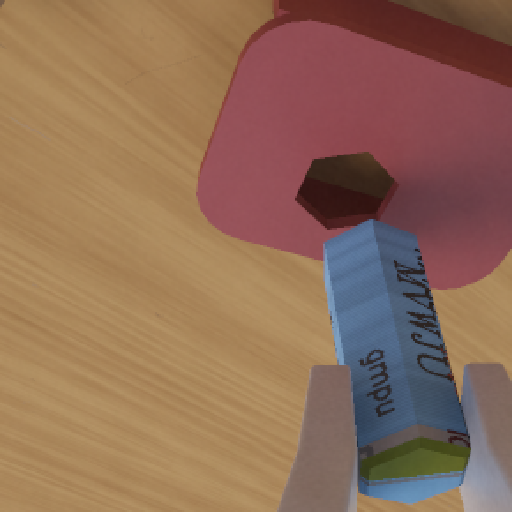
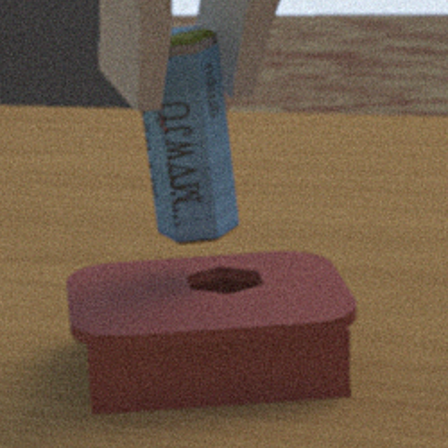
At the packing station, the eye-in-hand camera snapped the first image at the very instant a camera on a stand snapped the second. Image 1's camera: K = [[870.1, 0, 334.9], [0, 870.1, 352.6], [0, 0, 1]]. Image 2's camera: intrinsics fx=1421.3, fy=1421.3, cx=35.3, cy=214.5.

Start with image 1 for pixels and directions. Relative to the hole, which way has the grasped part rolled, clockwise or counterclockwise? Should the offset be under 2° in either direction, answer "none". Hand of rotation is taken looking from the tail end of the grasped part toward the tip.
Counterclockwise

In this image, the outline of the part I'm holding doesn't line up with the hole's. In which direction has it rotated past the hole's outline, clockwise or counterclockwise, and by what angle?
Counterclockwise, 22°.

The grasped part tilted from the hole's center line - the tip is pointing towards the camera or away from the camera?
Towards

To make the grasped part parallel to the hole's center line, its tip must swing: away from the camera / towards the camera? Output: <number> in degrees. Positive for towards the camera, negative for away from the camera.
-2

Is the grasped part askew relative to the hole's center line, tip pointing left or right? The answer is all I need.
Left

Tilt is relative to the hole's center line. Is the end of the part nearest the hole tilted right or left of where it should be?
left

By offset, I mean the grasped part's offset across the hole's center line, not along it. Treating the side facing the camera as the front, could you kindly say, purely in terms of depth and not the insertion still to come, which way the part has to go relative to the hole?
Toward the front

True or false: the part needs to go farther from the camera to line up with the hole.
False
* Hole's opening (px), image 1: (346, 192)
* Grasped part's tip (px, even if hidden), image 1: (368, 252)
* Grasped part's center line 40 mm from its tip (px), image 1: (405, 428)
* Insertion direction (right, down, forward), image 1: [-0.05, -0.77, 0.64]
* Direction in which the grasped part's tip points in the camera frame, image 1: [-0.13, -0.78, 0.61]
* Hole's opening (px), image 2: (224, 279)
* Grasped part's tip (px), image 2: (199, 232)
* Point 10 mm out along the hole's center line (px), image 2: (223, 240)
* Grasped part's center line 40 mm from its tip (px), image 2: (178, 72)
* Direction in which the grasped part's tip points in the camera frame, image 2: [0.15, 0.94, 0.30]
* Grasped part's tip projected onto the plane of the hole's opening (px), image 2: (200, 276)
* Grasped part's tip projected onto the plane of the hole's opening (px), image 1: (364, 213)

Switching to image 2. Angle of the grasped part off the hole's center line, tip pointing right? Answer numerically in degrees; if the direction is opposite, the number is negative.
5

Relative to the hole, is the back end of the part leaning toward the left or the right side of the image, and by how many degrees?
Toward the left side, 5 degrees
